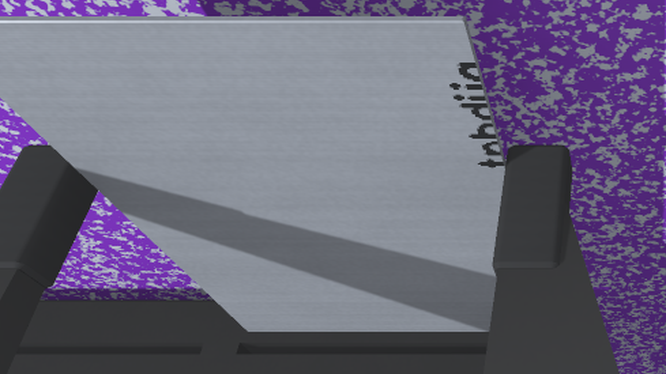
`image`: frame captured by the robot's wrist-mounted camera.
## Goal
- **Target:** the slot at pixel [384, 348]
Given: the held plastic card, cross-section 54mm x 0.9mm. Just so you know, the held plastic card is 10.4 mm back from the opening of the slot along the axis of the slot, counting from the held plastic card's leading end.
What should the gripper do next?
Move the held plastic card 5.5 mm to the left. Then push it straight in.
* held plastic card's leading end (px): [400, 329]
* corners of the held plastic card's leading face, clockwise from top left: [257, 327], [543, 327], [542, 332], [256, 332]
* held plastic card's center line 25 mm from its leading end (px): [361, 271]
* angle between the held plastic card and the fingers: 90 degrees
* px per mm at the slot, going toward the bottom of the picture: 5.5
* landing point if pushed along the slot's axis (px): [413, 349]
